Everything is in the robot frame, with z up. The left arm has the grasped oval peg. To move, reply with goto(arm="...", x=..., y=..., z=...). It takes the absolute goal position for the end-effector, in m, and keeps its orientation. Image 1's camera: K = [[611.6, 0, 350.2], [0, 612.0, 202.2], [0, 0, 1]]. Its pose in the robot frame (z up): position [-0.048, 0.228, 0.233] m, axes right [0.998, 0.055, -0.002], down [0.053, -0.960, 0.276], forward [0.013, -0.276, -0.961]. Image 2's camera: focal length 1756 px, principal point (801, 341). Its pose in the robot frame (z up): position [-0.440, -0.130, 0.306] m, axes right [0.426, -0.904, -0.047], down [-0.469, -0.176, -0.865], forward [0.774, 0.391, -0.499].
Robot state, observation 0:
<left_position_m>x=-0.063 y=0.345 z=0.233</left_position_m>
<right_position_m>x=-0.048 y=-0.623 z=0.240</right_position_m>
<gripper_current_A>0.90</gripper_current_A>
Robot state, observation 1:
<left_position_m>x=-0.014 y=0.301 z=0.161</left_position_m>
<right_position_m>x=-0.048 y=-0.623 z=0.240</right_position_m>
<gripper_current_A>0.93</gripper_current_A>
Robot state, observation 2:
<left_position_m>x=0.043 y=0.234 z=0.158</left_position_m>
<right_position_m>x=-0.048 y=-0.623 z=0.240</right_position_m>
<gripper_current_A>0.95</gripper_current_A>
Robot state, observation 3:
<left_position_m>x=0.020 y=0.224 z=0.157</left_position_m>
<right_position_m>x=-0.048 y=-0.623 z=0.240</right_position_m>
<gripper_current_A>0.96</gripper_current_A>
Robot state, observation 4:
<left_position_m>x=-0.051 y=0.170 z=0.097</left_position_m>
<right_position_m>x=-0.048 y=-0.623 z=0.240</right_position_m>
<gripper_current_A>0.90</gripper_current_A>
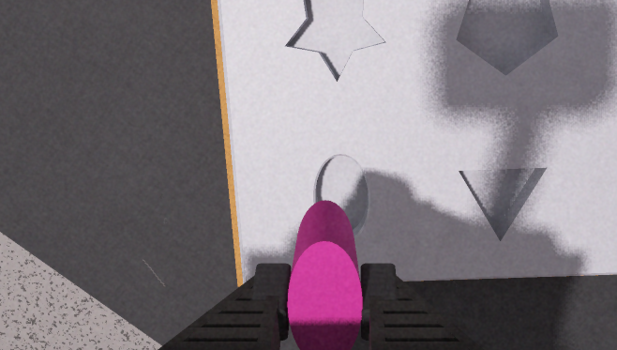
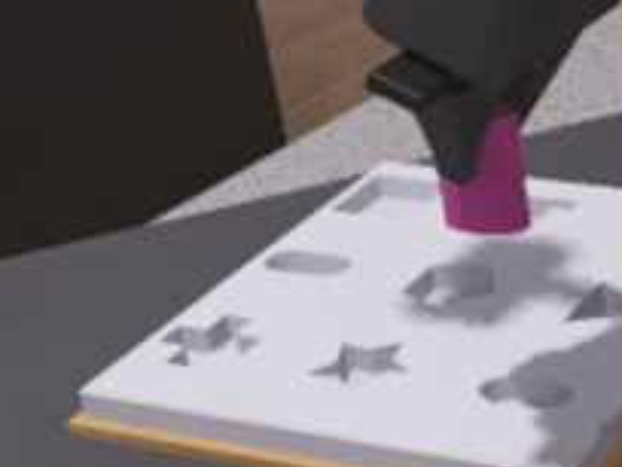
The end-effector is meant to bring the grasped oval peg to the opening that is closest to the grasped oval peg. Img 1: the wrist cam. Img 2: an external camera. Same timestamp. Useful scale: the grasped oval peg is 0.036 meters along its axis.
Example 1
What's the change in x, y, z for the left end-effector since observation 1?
x=-0.037 y=-0.131 z=-0.064
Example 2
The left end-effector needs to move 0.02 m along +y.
goto(arm="left", x=-0.051, y=0.190, z=0.097)
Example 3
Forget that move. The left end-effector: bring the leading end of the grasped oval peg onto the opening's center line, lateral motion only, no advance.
goto(arm="left", x=-0.047, y=0.168, z=0.097)
